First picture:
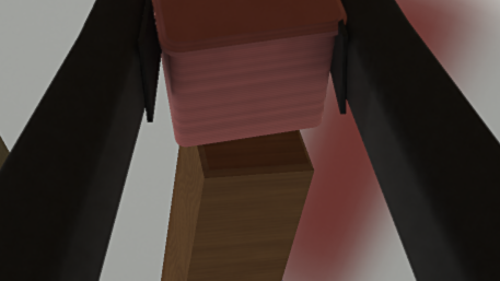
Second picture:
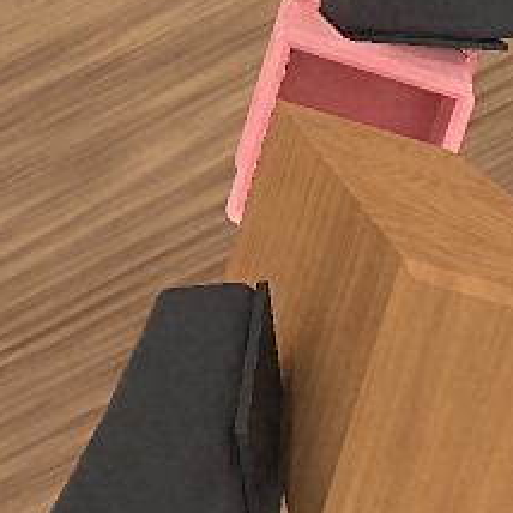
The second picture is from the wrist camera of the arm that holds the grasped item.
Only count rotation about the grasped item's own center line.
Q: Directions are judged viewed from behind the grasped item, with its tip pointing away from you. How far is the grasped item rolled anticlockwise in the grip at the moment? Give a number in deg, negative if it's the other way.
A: -22
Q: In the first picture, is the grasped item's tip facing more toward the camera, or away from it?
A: toward
